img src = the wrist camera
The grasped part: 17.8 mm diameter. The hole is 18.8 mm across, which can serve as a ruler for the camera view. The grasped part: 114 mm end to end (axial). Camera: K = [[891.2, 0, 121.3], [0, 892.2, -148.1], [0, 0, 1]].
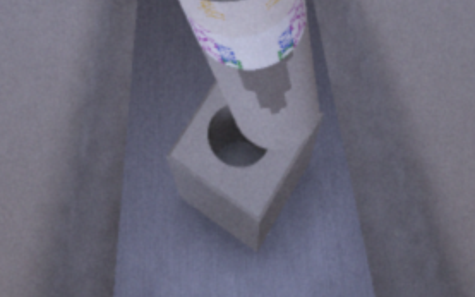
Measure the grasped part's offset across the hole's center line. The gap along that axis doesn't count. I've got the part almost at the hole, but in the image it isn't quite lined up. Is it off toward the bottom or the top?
bottom
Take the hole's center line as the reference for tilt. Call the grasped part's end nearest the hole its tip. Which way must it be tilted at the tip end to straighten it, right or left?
left
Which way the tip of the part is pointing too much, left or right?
It points too much to the right.
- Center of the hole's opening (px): (238, 134)
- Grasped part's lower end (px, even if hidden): (275, 107)
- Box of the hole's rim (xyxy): [207, 103, 270, 167]
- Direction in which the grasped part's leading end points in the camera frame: [0.22, 0.50, 0.84]
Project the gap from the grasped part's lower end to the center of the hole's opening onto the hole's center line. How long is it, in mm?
Hard to tell from nearly end-on: probably 72 to 101 mm. A side view would settle it.
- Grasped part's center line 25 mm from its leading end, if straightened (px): (279, 72)
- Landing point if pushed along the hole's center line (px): (267, 181)
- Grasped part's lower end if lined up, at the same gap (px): (235, 45)
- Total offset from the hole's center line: 15.5 mm
